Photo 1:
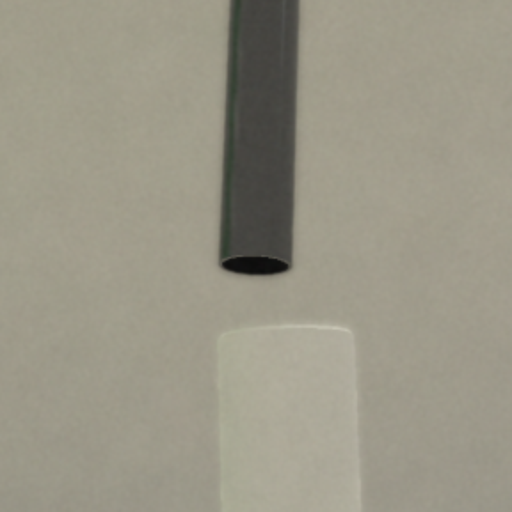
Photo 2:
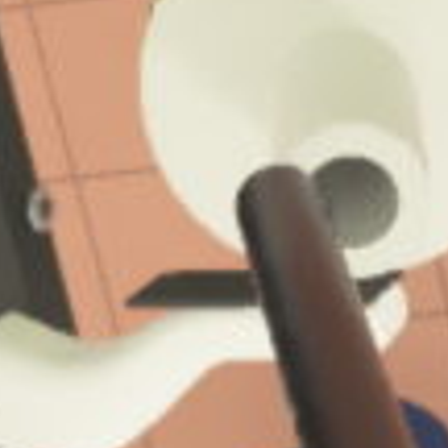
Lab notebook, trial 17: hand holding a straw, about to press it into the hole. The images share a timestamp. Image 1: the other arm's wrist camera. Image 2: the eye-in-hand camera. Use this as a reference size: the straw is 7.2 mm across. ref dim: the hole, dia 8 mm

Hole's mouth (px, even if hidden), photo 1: (285, 333)
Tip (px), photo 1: (255, 265)
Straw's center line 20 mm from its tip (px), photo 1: (262, 70)
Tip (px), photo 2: (279, 206)
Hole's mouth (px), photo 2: (350, 202)
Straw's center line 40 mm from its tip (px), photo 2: (343, 407)
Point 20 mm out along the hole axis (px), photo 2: (356, 282)
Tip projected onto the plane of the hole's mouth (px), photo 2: (279, 184)
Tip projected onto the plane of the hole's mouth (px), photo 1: (257, 326)
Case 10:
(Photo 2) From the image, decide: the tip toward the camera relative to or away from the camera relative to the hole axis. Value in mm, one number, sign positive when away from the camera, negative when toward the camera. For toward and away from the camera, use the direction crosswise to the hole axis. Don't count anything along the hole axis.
-1.6
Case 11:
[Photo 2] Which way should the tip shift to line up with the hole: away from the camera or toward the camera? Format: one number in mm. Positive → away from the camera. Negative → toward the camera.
1.6
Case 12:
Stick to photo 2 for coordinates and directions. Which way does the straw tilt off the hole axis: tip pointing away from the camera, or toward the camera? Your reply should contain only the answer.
Toward
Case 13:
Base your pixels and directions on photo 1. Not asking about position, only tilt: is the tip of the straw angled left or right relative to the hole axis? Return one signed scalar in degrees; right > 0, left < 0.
-3
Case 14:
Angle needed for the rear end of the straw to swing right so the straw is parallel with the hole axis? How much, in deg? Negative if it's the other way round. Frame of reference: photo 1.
-3
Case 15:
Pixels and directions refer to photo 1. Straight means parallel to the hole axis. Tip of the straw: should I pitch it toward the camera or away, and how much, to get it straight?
Away, 6°
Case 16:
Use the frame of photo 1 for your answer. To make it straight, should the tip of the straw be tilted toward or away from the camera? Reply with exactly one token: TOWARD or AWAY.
AWAY
